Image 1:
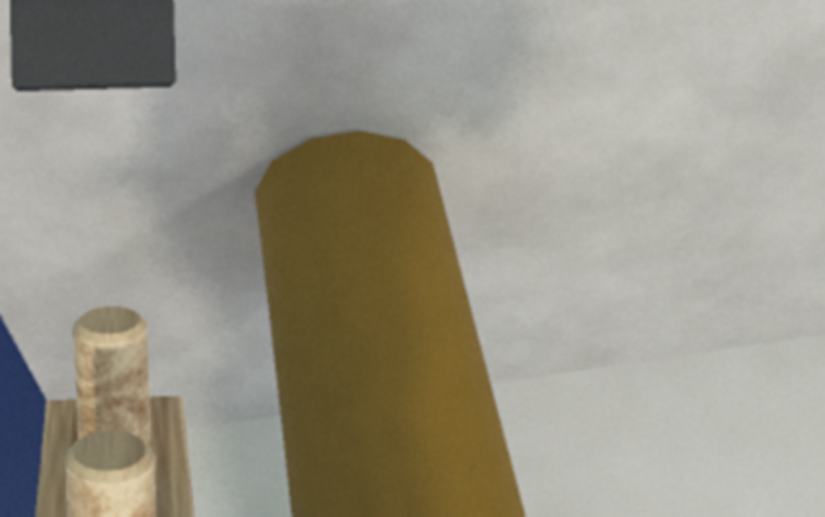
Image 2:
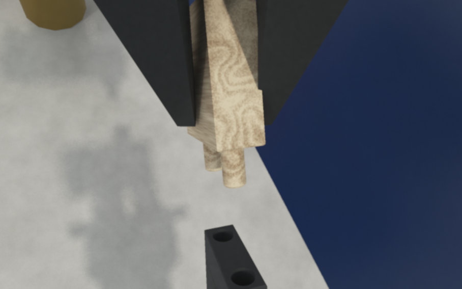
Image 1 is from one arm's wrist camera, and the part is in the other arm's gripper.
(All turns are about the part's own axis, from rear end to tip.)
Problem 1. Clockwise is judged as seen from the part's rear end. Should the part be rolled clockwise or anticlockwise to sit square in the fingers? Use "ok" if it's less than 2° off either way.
clockwise

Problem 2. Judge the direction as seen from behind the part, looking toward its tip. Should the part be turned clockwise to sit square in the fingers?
yes

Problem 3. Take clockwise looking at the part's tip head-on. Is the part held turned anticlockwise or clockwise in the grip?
clockwise

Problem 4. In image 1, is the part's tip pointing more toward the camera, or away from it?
toward
